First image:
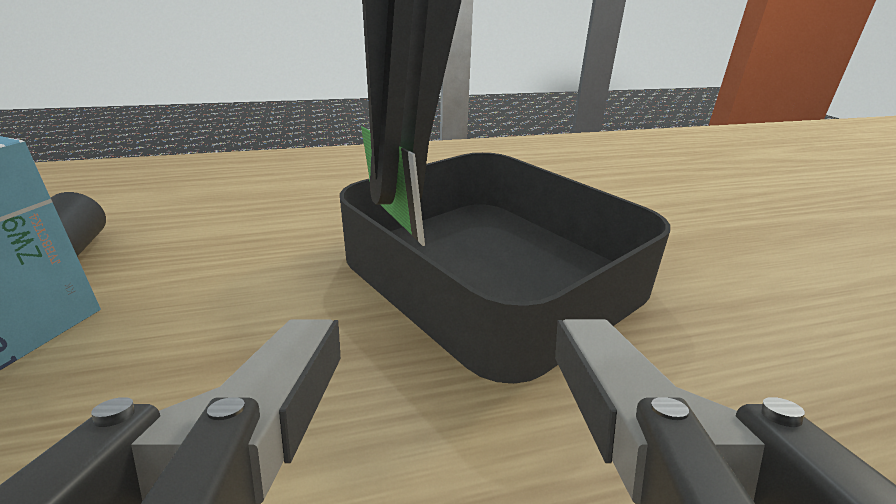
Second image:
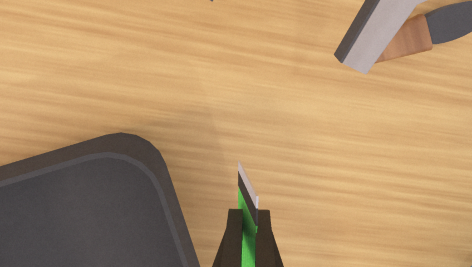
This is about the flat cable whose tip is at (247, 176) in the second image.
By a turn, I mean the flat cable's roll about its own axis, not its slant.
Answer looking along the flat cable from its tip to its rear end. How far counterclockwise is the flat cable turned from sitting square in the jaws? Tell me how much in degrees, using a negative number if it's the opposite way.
+13
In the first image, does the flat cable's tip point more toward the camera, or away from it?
toward
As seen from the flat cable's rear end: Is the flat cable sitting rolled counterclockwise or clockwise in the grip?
clockwise
